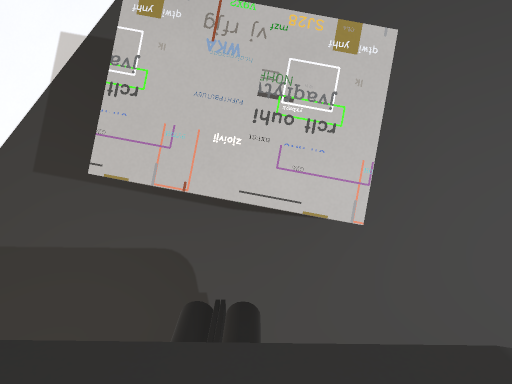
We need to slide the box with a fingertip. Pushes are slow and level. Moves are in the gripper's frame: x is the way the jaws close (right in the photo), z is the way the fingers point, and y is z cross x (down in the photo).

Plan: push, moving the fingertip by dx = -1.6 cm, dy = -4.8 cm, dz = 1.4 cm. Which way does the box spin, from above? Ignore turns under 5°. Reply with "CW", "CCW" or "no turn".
CW
